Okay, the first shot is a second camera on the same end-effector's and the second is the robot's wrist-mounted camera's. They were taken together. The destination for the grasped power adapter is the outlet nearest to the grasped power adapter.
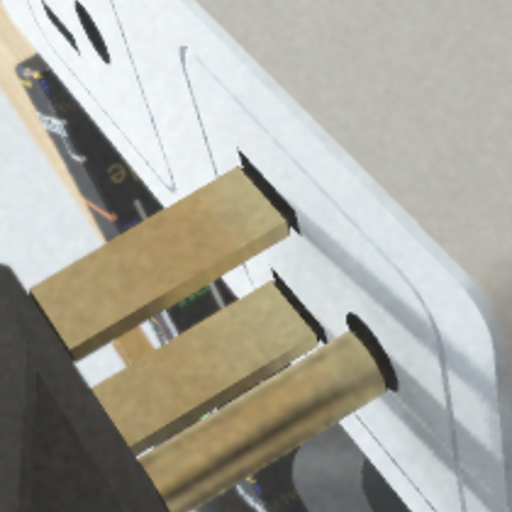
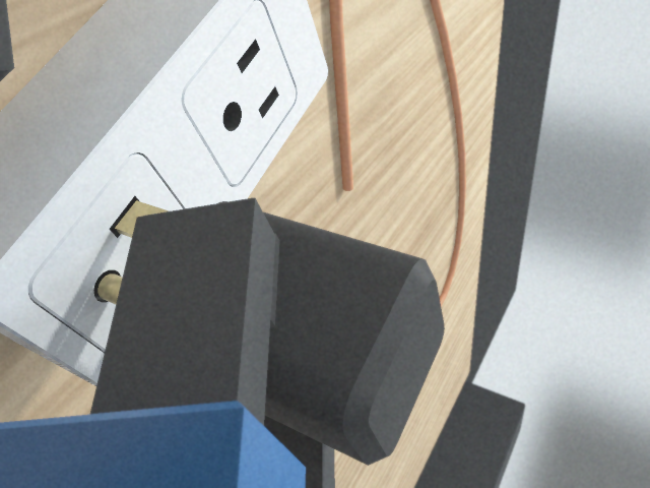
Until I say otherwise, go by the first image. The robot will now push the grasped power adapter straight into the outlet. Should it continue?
Yes. It's lined up and straight, so guide it straight in.
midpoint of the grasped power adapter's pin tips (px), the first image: (323, 302)
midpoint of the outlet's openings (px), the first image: (324, 297)
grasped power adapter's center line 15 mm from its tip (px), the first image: (134, 416)
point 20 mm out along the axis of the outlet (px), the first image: (69, 449)
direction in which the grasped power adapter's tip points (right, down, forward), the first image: [0.85, -0.51, 0.10]
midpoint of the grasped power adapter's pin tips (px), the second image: (127, 259)
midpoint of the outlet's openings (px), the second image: (127, 259)
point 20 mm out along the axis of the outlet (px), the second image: (213, 292)
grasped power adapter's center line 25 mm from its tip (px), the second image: (236, 301)
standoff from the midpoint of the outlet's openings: 0.2 mm
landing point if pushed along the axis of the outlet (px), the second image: (126, 259)
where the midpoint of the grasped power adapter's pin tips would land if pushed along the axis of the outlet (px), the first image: (325, 301)

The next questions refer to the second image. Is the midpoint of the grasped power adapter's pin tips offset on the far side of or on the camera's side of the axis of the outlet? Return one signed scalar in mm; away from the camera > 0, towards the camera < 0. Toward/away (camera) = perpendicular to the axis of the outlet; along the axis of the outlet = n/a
-0.3
